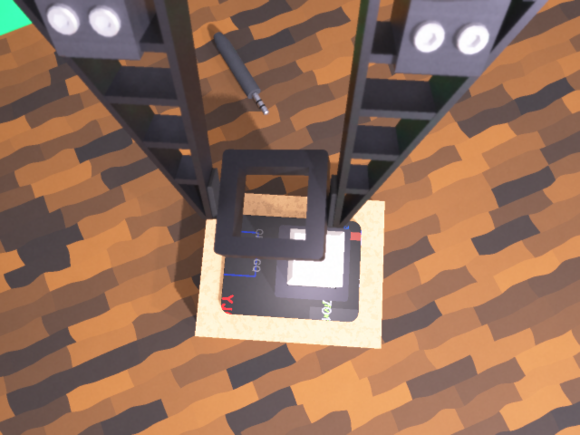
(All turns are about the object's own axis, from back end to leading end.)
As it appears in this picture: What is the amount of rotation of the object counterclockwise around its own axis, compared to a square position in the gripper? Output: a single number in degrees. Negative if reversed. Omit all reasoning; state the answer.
0

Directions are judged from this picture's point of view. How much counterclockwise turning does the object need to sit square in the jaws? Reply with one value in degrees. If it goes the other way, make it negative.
0
